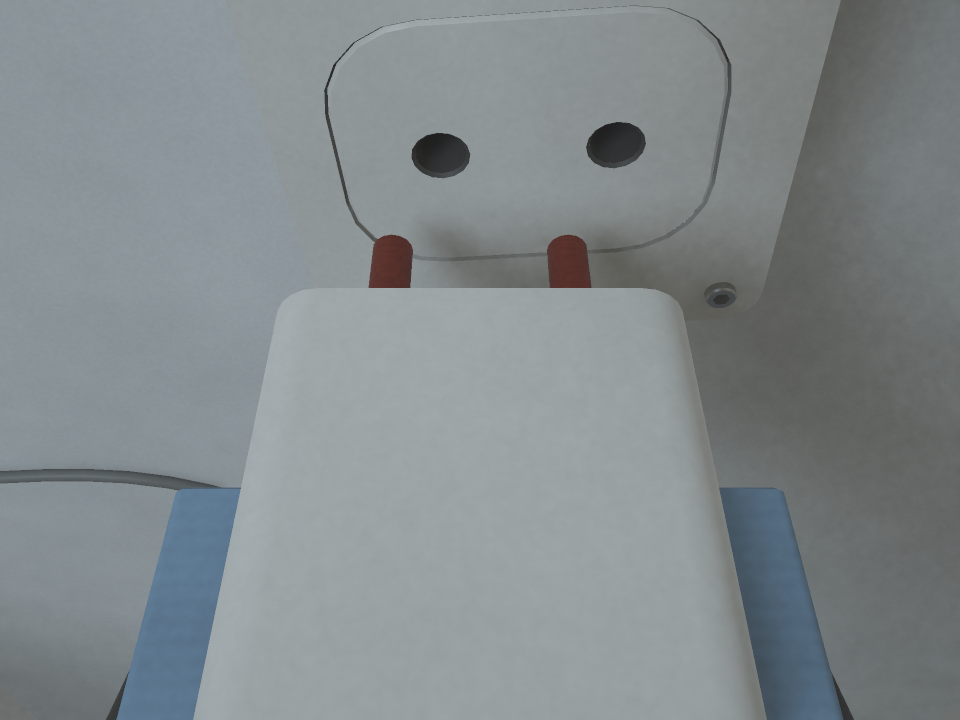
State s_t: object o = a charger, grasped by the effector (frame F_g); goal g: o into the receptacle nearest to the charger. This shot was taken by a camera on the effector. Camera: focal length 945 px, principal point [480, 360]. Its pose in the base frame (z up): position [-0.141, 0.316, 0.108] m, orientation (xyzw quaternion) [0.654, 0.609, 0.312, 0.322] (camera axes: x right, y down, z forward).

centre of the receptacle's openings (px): [528, 150]
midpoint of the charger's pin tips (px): [479, 247]
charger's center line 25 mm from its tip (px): [479, 426]
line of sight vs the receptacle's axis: 41°
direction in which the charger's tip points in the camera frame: [0.00, -0.74, 0.68]
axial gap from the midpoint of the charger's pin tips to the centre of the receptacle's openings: 7.6 mm
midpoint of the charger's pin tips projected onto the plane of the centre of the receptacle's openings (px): [478, 198]

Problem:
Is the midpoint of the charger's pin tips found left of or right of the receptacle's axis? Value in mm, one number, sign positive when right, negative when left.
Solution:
-5.7

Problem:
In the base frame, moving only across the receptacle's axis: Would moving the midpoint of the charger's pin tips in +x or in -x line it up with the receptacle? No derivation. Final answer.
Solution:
-x

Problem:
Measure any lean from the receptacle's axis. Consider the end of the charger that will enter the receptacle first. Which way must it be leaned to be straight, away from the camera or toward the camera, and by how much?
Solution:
Toward the camera, 6°

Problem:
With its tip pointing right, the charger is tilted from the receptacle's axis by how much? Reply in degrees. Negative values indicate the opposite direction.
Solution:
+1

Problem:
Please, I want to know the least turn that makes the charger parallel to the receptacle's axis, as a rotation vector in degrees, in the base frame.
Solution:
[-1, 6, 0]

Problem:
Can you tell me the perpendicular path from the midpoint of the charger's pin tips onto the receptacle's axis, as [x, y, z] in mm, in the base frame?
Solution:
[-6.6, 5.8, 0.0]

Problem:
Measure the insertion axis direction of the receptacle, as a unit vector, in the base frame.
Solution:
[0.00, 0.00, -1.00]

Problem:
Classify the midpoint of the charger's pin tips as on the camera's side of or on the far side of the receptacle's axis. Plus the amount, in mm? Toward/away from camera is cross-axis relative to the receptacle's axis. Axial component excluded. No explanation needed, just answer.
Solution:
6.7 mm to the far side

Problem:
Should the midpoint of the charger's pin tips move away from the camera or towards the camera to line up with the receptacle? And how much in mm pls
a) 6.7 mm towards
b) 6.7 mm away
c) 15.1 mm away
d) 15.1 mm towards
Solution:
a

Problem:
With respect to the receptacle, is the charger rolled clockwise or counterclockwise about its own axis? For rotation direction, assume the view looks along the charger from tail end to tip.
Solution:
clockwise

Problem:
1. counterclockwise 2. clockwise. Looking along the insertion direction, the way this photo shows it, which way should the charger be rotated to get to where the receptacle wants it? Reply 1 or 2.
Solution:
1
